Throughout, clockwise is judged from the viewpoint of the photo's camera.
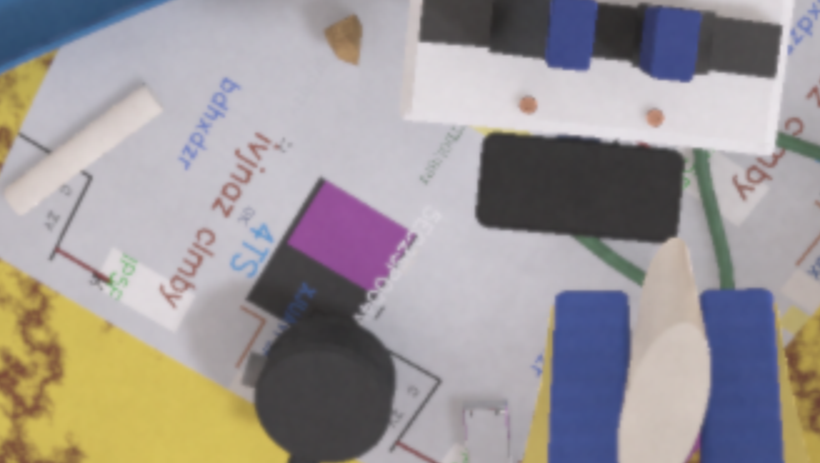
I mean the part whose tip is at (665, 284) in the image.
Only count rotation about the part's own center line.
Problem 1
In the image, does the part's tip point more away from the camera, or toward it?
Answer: Away

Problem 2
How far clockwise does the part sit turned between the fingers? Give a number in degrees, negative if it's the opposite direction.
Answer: 17
